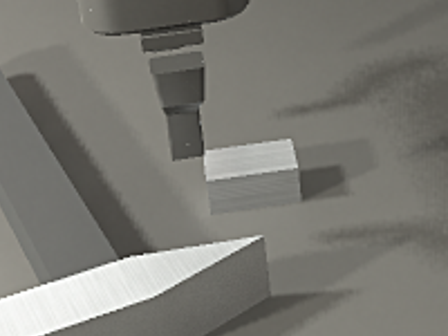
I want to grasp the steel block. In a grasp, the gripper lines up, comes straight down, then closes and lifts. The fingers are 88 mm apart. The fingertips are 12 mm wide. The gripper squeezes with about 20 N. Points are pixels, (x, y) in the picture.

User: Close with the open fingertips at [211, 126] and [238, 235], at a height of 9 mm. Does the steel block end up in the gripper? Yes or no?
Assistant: Yes
